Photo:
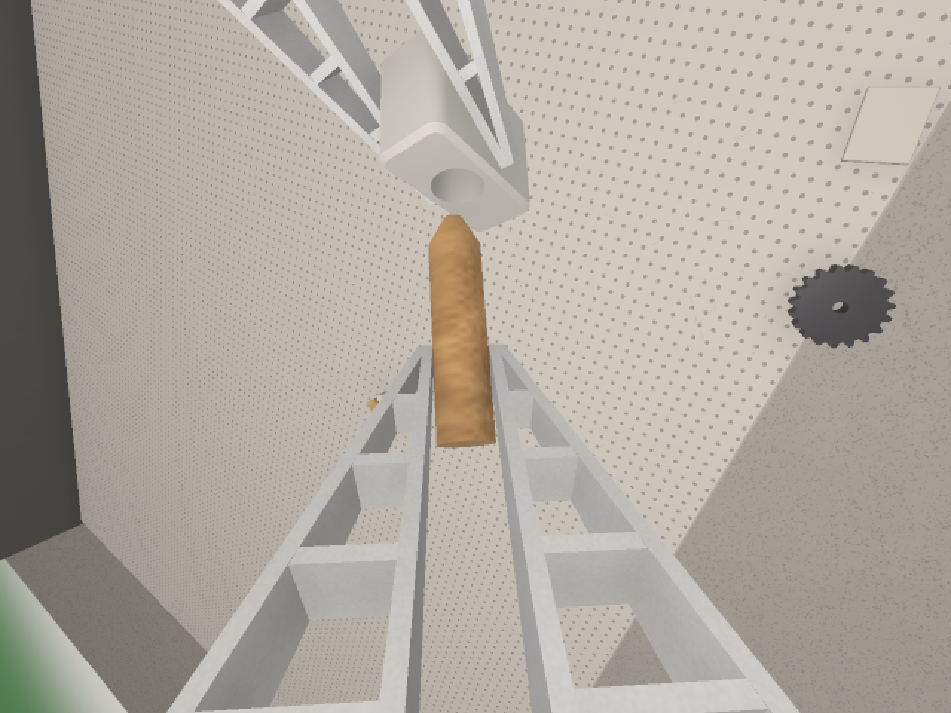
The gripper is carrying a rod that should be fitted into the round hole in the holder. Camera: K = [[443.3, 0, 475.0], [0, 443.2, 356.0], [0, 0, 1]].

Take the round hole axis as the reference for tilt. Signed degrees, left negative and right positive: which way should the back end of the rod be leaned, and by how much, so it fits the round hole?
-1.6°
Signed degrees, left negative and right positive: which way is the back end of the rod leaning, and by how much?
+1.6°
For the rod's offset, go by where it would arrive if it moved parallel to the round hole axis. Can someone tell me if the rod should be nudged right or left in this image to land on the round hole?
It should be nudged right.
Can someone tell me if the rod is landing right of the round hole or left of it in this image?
It's landing left of it.
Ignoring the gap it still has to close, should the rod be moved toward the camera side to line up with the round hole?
Yes
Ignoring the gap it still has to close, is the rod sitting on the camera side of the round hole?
No
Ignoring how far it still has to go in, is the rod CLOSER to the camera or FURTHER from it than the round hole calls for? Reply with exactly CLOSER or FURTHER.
FURTHER
